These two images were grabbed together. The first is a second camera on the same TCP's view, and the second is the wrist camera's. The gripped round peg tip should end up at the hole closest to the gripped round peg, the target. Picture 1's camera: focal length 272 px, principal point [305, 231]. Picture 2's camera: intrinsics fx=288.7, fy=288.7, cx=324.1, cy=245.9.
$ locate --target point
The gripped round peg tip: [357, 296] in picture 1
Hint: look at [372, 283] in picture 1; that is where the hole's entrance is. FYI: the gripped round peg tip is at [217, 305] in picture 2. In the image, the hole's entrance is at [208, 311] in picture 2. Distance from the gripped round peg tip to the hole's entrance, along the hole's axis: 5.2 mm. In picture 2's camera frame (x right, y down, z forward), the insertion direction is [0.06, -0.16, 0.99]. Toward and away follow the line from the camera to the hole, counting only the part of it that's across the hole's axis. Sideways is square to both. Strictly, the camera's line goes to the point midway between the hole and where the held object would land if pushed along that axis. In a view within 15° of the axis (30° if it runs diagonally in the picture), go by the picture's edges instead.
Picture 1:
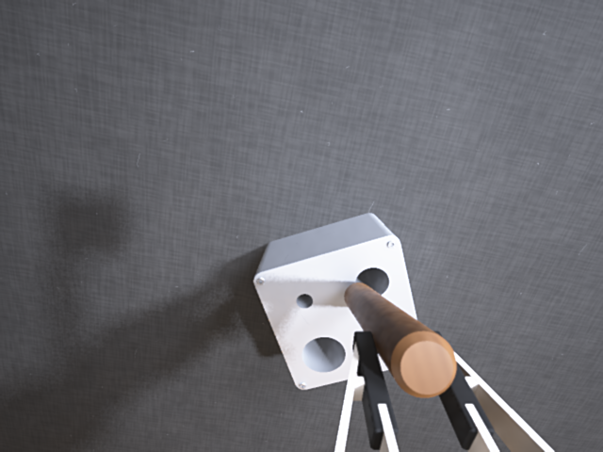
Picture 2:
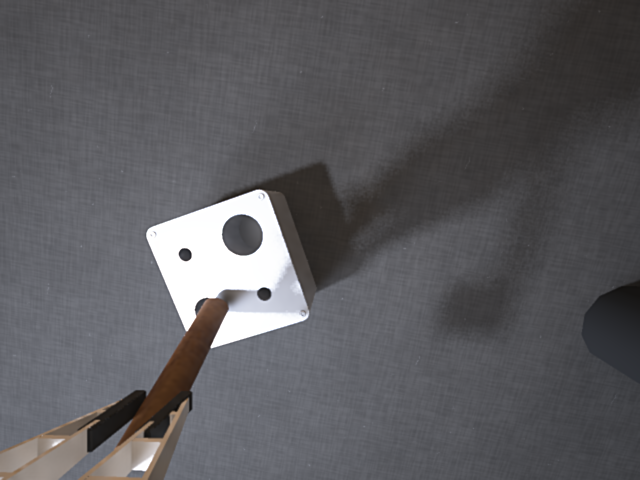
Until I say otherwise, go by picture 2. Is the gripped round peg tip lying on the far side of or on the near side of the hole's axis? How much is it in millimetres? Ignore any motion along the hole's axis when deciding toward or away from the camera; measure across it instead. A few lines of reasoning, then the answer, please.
Picture 2: tip at [217, 305], hole at [208, 311]
Picture 1: tip at [357, 296], hole at [372, 283]
Let g be the gap along the axis, d the offset away from picture 2's camera, and s the offset downward in picture 2
s ≈ 0.9 mm
In picture 2 it looks -7.2 mm out along the axis: 0.54 g + 0.84 d = -7.2
In picture 1 it looks 4.0 mm out along the axis: 0.52 g - 0.18 d - 0.84 s = 4.0
Solving: g = 5.1 mm, d = -11.8 mm
So: 11.8 mm to the near side
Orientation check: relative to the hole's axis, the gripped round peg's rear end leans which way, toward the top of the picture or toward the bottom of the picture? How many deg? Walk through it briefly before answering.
Tip at [217, 305]
50 mm back along its center line: [186, 362]
If it were straight, that would be at [179, 337]
The difference has a component of 23.9 px toward the bottom of the picture
At about 1.74 px/mm, that's 23.9 / 1.74 = 13.7 mm
Its rear end leans asin(13.7 / 50) = 16° that way, so its tip points toward the top of the picture
So: 16 deg down
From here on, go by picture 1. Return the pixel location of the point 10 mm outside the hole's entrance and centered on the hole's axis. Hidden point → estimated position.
[376, 290]
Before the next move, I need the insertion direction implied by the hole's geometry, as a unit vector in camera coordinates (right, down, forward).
[0.00, -0.30, 0.95]
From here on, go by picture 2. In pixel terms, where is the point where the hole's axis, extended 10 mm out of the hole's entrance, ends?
[202, 316]
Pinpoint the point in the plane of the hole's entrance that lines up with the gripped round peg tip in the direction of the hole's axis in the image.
[220, 302]
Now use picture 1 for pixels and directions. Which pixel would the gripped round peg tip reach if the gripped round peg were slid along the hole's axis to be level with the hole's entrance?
[356, 292]
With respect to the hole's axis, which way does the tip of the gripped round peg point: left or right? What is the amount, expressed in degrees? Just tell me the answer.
8 deg left
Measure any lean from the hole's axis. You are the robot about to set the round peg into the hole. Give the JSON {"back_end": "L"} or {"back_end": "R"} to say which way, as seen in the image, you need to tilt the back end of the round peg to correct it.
{"back_end": "L"}
